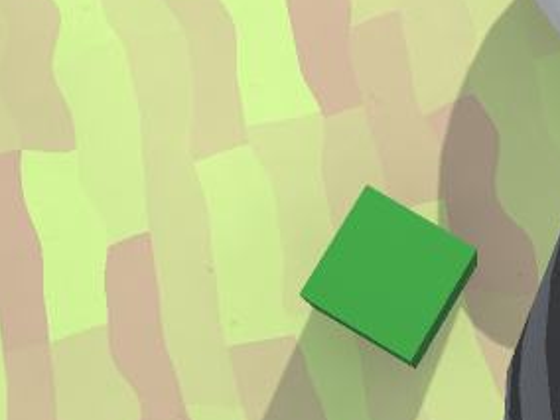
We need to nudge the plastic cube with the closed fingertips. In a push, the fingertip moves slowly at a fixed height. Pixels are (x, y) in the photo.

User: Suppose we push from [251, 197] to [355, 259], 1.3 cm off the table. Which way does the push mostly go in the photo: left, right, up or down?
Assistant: right

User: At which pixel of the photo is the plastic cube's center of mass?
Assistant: [391, 279]

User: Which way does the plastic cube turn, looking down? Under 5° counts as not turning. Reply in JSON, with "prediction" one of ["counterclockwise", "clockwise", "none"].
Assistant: {"prediction": "none"}
